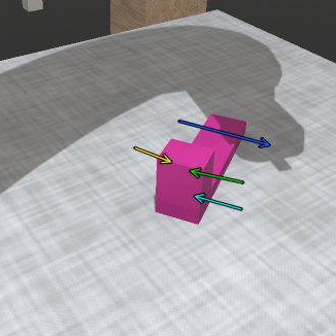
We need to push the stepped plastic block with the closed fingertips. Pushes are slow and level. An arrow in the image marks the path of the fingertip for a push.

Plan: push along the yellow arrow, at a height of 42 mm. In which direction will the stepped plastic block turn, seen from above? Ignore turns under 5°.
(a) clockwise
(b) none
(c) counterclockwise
c
